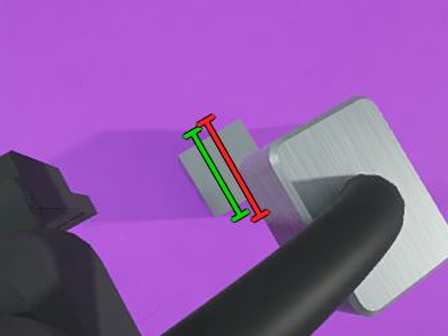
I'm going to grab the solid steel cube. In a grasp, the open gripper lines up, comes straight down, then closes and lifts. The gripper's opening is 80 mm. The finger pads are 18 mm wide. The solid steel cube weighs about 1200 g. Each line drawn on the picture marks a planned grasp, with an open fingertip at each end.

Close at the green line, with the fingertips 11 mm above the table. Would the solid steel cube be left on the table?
No.
